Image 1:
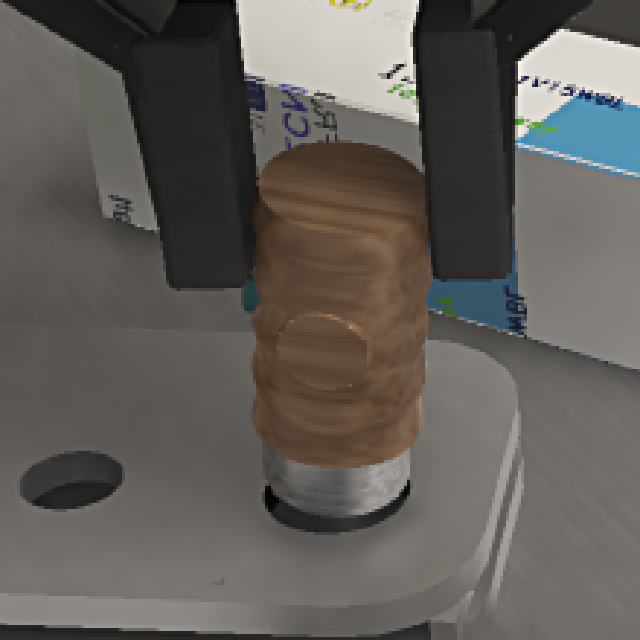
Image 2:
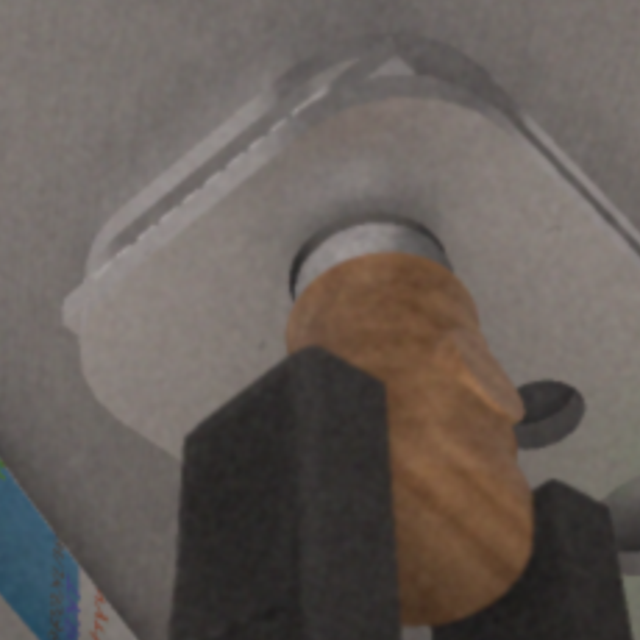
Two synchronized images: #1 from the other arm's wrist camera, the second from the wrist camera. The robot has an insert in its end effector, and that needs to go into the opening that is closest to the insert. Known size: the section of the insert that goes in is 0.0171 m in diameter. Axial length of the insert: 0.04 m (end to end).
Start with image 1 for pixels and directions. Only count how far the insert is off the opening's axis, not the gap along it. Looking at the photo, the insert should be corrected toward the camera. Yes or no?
No

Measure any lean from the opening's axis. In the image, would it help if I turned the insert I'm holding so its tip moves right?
Yes

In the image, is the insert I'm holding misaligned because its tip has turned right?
No

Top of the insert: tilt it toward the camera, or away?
Away

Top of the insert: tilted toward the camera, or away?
Toward
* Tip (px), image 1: (336, 471)
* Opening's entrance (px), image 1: (337, 490)
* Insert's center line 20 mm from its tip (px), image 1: (340, 337)
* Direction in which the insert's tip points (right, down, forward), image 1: [-0.17, 0.74, 0.65]
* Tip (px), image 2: (375, 290)
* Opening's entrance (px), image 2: (369, 277)
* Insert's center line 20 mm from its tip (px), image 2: (395, 403)
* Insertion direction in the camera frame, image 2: [-0.16, -0.58, 0.80]
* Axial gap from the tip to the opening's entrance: 3.2 mm
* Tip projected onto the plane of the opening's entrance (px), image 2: (371, 271)
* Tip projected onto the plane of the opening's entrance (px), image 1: (339, 493)
